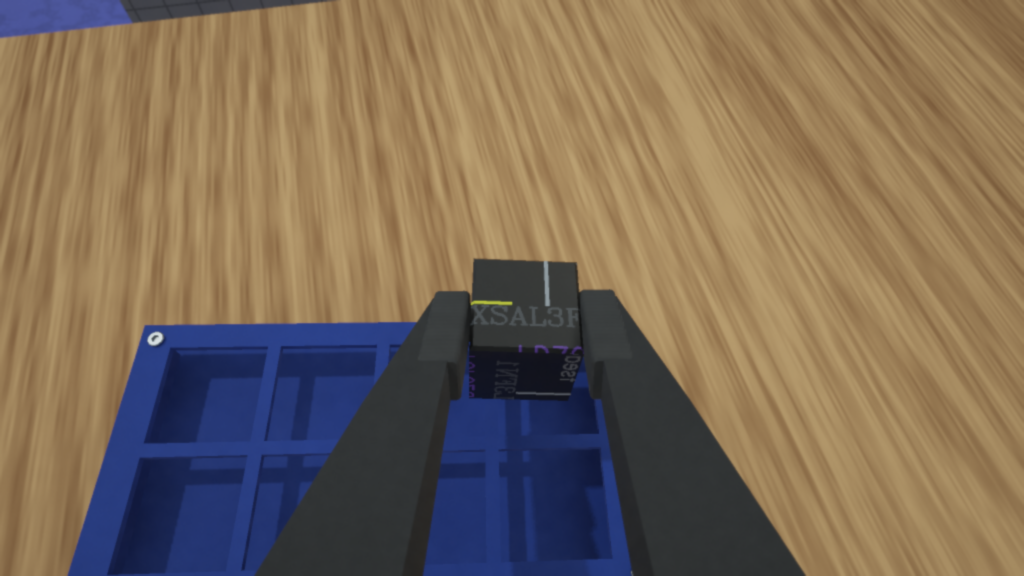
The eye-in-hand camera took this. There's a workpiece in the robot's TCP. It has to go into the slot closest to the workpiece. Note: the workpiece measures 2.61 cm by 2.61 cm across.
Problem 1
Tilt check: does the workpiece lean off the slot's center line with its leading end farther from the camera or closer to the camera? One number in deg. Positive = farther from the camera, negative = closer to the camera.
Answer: -5

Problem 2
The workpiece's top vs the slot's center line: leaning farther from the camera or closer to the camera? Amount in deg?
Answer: Farther, 5 degrees

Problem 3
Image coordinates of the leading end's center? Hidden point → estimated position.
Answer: (518, 356)

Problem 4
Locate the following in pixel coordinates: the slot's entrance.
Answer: (545, 386)

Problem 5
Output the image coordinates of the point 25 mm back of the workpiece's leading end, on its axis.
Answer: (525, 308)

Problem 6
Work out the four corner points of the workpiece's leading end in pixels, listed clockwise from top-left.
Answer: (475, 317), (560, 320), (564, 399), (472, 396)

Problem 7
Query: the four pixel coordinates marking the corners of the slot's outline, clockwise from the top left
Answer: (496, 343), (589, 341), (599, 433), (498, 436)

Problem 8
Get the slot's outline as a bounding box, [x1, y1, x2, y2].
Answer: [496, 341, 599, 436]

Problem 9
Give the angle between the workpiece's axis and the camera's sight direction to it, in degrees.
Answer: 28 degrees

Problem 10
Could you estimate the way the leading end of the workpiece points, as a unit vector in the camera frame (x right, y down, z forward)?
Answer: [-0.06, 0.57, 0.82]

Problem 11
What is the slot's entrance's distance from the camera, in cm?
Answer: 18.1 cm

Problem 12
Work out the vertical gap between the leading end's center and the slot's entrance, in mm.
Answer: 19.4 mm

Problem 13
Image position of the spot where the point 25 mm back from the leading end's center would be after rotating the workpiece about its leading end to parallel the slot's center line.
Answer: (523, 315)

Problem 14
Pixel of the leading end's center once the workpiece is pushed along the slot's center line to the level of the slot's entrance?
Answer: (515, 382)
